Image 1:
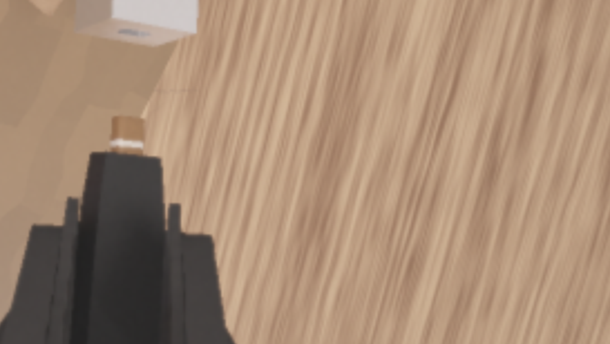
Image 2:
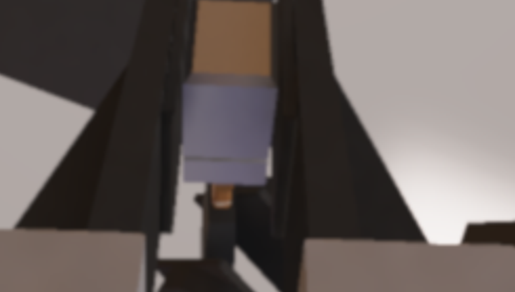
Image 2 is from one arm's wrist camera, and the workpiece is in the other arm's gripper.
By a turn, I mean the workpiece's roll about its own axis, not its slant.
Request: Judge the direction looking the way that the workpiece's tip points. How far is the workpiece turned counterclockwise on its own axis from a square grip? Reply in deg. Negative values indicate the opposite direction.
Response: -31.8

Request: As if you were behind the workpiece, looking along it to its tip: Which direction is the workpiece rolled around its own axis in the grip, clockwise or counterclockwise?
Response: Clockwise

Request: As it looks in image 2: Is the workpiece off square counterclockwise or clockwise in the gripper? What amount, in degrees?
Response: Counterclockwise, 31.8 degrees

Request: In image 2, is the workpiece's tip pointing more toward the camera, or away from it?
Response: Toward

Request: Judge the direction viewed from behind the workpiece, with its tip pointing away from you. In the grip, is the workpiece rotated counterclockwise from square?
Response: No
